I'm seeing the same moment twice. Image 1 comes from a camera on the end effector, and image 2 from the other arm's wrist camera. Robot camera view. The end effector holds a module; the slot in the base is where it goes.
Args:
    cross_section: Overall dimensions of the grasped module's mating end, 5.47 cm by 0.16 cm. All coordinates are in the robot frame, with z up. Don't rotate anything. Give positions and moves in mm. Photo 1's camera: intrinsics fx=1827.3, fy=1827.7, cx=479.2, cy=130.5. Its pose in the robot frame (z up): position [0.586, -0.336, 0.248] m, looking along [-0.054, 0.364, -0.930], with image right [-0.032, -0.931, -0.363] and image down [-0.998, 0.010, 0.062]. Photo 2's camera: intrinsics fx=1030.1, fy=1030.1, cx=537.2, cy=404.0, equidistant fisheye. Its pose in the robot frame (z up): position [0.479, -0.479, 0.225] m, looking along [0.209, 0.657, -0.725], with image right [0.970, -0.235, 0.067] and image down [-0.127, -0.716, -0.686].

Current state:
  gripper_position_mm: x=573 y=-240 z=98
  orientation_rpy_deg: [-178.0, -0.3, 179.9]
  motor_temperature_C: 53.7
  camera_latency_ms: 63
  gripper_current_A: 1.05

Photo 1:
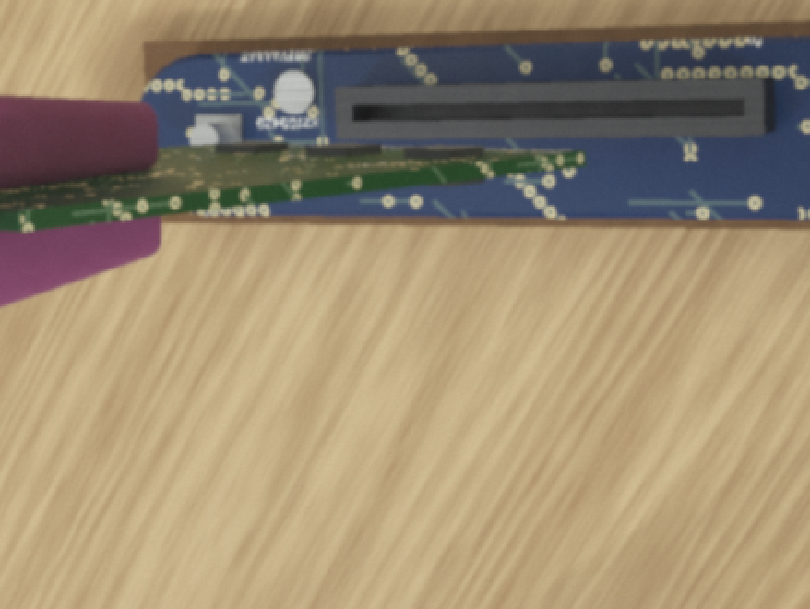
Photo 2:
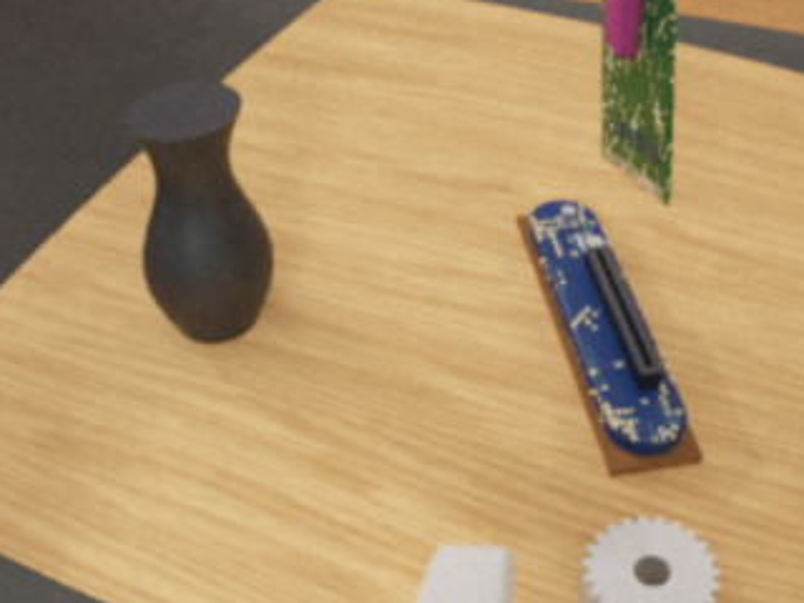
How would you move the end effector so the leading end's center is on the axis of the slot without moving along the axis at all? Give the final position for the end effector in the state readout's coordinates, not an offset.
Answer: x=575 y=-241 z=98

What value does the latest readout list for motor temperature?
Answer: 53.7 C

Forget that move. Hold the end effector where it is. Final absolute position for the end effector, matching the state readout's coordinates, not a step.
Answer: x=573 y=-240 z=98
